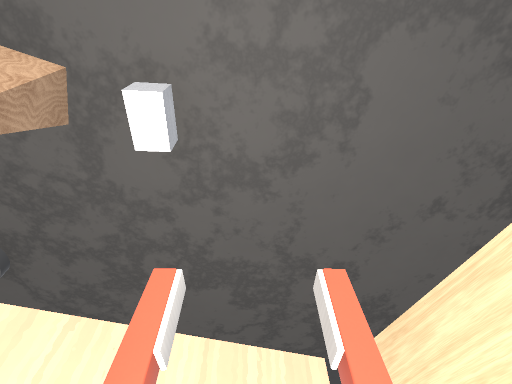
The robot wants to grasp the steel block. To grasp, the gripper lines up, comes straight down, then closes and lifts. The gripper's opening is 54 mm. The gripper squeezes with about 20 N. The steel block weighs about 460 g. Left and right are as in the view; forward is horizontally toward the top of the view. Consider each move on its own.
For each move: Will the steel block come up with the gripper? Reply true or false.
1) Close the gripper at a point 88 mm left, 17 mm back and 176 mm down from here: true
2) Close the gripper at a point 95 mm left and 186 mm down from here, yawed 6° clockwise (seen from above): true
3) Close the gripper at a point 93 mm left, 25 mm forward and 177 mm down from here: true
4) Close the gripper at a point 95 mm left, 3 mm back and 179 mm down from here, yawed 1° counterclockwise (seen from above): true
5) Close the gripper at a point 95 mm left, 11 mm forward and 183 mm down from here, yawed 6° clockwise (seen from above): true
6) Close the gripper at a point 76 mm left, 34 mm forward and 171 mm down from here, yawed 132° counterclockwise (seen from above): false
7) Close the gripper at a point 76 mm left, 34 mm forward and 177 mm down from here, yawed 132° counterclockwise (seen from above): false
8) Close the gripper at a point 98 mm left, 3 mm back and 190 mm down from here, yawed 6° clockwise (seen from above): true
